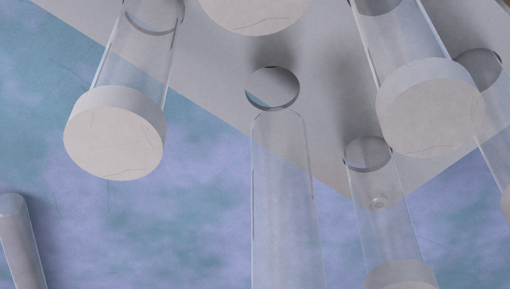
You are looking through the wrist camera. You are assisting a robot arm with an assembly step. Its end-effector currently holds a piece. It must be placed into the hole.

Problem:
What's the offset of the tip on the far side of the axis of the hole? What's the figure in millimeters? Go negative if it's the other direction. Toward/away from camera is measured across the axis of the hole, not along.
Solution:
+1.6

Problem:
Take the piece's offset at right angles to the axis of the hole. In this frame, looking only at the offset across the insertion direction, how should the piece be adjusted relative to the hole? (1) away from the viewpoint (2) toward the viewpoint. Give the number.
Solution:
2

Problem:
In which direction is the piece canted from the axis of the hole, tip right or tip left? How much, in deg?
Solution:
0°
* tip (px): [278, 127]
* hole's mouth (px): [272, 89]
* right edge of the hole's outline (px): [300, 87]
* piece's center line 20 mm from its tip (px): [281, 183]
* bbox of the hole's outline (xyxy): [244, 66, 299, 111]

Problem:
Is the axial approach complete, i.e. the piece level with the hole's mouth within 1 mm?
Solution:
no
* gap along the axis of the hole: 14.5 mm
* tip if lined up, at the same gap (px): [274, 122]
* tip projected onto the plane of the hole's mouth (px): [276, 94]
